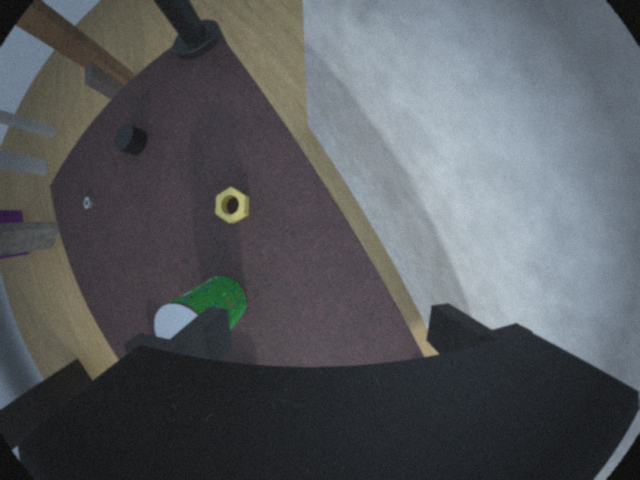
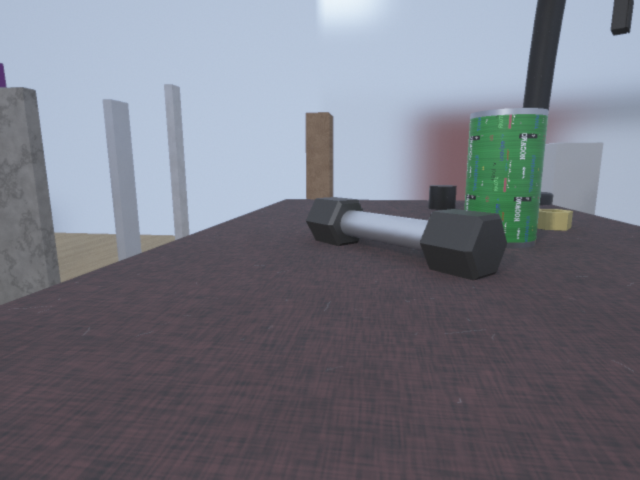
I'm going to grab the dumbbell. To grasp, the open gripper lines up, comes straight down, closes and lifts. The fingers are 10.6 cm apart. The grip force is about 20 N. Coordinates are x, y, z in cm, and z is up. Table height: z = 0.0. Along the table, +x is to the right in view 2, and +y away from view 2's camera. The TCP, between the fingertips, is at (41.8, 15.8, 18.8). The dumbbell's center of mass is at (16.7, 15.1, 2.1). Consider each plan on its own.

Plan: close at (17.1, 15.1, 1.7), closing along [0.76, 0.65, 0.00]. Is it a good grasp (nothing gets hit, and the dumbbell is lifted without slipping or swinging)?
Yes

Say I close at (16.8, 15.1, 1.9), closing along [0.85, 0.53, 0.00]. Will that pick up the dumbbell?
Yes

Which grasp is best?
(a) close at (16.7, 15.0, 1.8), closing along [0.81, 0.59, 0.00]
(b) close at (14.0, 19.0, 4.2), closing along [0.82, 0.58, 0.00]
(a)
